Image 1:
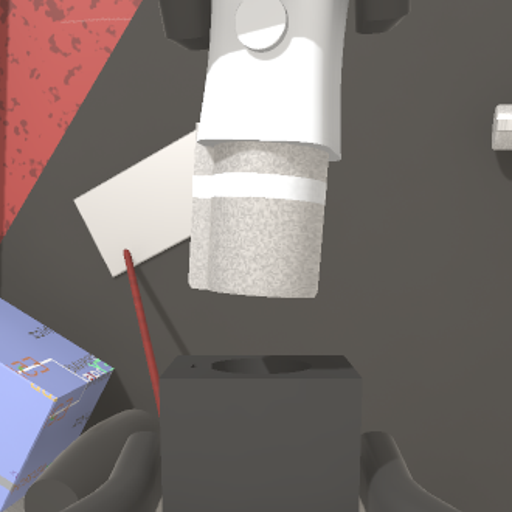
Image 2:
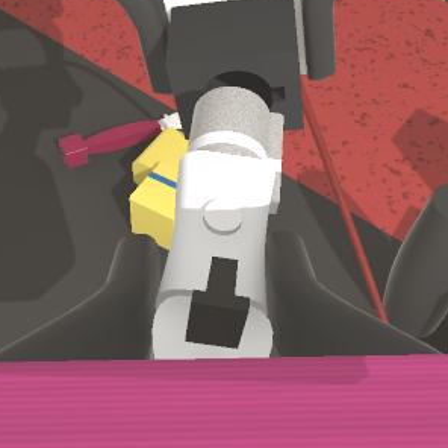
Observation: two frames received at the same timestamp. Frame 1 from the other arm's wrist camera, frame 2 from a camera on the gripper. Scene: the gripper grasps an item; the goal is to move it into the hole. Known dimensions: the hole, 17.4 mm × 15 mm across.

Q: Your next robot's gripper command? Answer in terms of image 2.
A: Tilt the item's tail end 4° right, pivoting on its tip. Roll it 15° counterclockwise, as seen from its tail end. Shift the item 1 mm right and 6 mm away from the camera. Then push it straight in.
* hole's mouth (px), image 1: (260, 365)
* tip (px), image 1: (261, 293)
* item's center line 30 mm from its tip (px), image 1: (278, 53)
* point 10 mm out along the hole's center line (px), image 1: (260, 295)
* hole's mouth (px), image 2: (237, 98)
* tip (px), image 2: (232, 113)
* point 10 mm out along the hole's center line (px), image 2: (237, 132)
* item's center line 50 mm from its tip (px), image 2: (205, 351)
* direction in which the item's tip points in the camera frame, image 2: [0.10, -0.77, 0.63]
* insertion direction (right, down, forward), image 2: [0.03, -0.77, 0.64]
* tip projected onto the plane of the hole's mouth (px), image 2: (232, 76)
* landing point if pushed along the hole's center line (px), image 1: (261, 372)
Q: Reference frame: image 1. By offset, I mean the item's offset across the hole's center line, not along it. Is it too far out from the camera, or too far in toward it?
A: Too far in toward the camera, 6 mm.
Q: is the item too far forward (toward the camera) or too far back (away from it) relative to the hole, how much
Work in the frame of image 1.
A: too far forward, 6 mm
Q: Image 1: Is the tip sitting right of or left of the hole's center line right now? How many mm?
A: 0 mm
